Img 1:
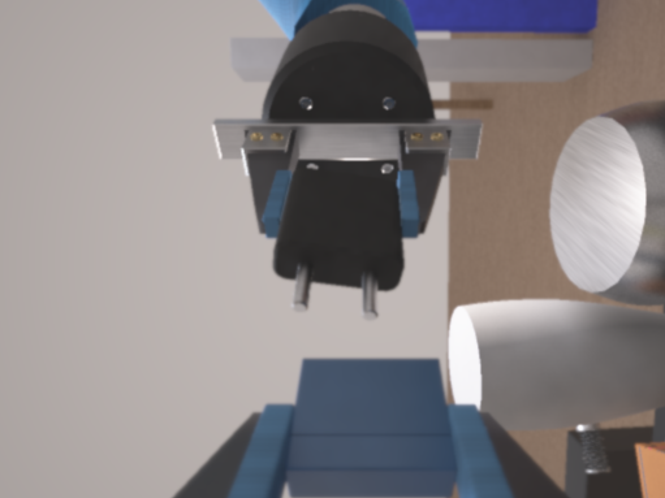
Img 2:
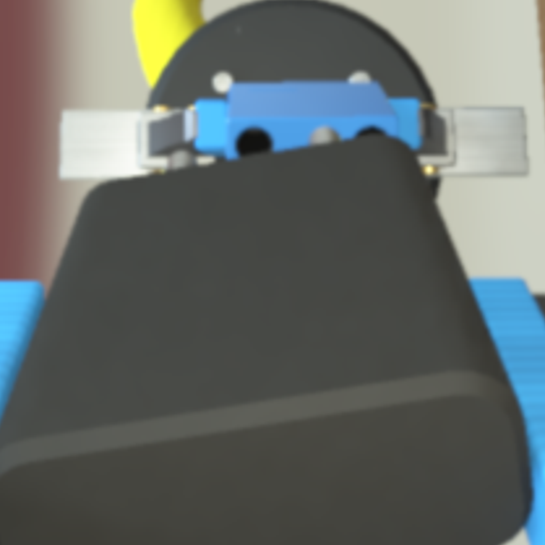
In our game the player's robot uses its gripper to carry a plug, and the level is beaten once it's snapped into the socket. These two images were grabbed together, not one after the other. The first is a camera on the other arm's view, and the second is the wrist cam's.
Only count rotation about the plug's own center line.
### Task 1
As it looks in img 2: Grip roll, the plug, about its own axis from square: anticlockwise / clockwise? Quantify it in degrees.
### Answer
anticlockwise, 10°
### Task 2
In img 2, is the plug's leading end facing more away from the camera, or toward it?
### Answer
away
